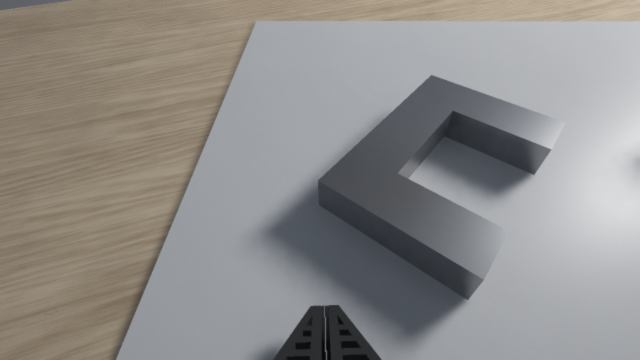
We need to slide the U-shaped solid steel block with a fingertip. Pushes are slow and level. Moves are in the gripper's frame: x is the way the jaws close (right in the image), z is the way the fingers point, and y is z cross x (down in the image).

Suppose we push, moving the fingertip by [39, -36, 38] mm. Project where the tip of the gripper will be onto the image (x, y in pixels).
[399, 211]

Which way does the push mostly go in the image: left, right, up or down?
up

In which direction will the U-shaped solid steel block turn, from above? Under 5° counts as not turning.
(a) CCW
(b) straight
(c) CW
b

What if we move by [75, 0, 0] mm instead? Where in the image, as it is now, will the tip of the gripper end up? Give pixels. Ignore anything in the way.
[511, 313]

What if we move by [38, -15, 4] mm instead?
[416, 277]
